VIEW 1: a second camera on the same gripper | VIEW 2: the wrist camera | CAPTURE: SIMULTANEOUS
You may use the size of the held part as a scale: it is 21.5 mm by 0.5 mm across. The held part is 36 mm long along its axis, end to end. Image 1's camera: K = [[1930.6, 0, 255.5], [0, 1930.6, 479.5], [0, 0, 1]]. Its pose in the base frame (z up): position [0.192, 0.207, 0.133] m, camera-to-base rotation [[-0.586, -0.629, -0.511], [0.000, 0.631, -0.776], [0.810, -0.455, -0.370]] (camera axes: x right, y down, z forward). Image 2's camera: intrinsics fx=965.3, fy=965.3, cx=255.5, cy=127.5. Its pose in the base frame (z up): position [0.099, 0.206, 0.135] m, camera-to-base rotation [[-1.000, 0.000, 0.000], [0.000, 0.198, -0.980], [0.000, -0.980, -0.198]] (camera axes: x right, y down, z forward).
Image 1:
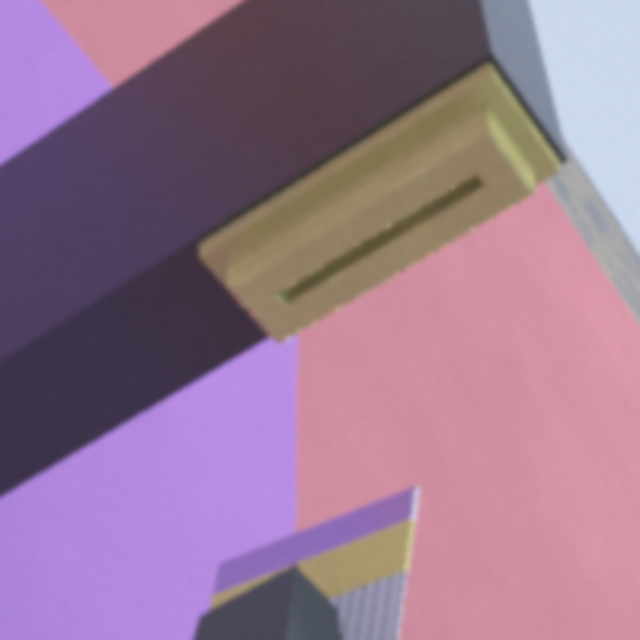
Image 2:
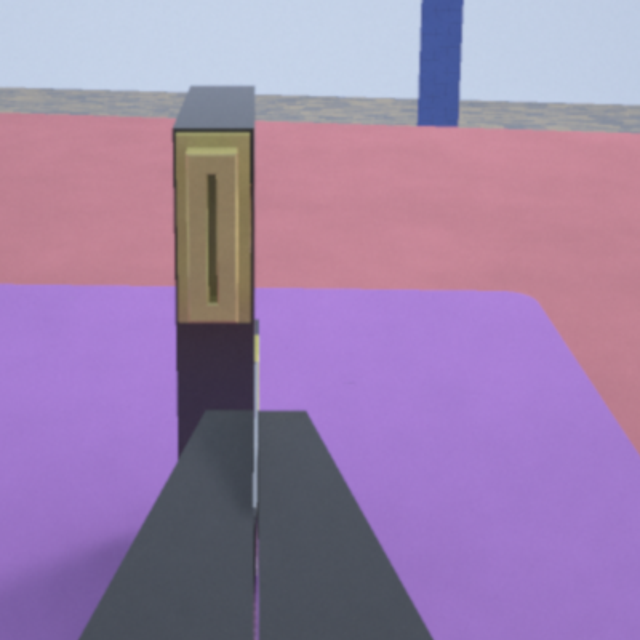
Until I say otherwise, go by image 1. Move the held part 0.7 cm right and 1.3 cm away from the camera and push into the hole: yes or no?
No. That move goes the wrong way. Swing the held part's back end 9 deg right and 5 deg toward the camera, pivoting on its tip. Move the held part 0.7 cm right and 1.3 cm toward the camera. Then slide it straight in.

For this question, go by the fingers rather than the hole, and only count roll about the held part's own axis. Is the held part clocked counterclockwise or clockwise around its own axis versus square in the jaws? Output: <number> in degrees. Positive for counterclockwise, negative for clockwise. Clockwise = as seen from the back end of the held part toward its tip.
0
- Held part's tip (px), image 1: (316, 527)
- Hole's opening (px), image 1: (379, 242)
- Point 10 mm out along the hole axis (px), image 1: (385, 301)
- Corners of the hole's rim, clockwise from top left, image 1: (278, 295), (477, 175), (485, 187), (287, 306)
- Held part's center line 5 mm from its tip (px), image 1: (308, 568)
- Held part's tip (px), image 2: (257, 382)
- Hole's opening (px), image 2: (212, 240)
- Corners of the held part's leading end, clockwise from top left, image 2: (255, 321), (259, 321), (259, 440), (255, 440)
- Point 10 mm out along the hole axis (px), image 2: (209, 259)
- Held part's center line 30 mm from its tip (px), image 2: (255, 543)
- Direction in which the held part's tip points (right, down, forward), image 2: [0.01, -0.37, 0.93]
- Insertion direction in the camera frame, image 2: [0.00, -0.20, 0.98]
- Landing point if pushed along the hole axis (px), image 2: (257, 314)
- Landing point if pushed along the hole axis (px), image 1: (310, 361)

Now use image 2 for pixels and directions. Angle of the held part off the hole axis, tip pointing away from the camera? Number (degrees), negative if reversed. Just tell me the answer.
-10
